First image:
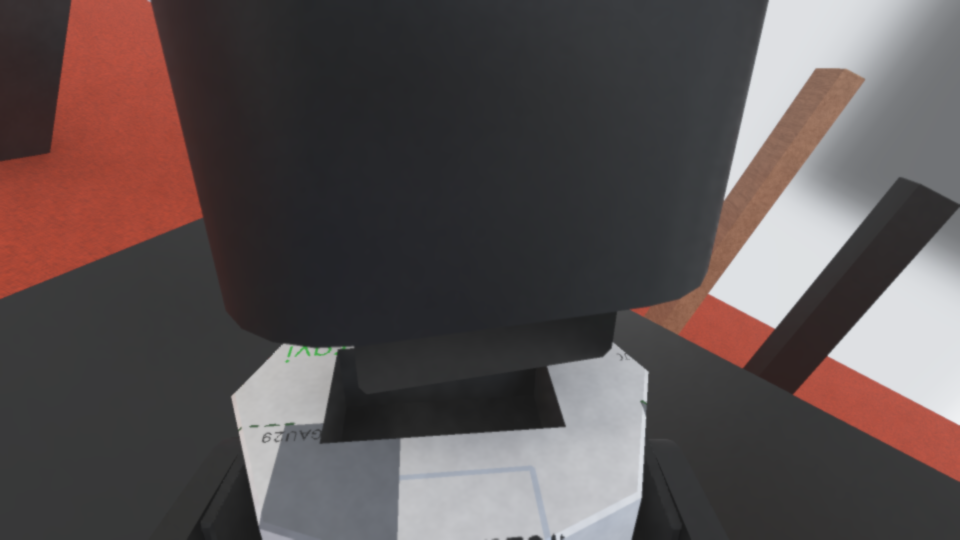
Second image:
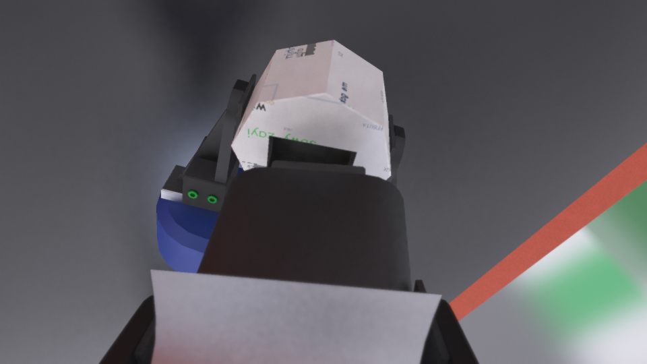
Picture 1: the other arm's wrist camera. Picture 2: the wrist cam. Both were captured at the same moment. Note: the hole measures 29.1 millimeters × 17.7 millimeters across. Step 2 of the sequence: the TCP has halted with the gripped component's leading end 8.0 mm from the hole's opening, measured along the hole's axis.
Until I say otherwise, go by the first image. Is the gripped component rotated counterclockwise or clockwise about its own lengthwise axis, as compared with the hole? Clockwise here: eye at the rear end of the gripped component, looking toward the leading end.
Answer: Counterclockwise
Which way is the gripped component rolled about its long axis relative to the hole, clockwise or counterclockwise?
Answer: Counterclockwise
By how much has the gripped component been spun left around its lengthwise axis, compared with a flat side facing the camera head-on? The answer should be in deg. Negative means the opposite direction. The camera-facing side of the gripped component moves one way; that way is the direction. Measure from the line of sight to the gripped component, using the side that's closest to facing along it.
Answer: -14
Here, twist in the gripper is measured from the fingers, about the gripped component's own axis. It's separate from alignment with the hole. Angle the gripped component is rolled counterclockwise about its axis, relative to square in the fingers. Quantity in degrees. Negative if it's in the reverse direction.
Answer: 0
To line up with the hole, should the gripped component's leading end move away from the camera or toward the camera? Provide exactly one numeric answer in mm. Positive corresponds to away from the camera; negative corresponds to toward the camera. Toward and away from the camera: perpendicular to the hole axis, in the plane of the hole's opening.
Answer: -0.2
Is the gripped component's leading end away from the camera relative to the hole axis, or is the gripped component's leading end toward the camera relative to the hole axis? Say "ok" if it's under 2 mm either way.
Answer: ok
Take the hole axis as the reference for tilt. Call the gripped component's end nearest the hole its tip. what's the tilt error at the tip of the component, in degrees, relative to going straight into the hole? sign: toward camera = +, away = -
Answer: +2°
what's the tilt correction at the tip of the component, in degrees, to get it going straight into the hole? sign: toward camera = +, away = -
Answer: -2°
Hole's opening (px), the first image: (442, 384)
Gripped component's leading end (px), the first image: (473, 334)
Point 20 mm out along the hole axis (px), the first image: (438, 250)
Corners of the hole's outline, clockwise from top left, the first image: (337, 348), (538, 338), (566, 427), (319, 443)
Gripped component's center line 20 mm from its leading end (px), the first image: (473, 180)
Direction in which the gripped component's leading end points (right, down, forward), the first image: [-0.01, 0.88, 0.47]
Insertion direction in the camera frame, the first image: [-0.01, 0.86, 0.50]
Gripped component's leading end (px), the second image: (318, 182)
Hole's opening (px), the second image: (309, 162)
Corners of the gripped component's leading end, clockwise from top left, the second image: (275, 160), (363, 166), (358, 202), (279, 196)
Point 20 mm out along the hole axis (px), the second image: (302, 208)
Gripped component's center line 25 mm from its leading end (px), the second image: (310, 244)
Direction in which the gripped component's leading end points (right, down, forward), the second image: [0.08, -0.70, 0.71]
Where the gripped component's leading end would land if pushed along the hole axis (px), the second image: (321, 165)
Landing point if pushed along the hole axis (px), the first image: (472, 383)
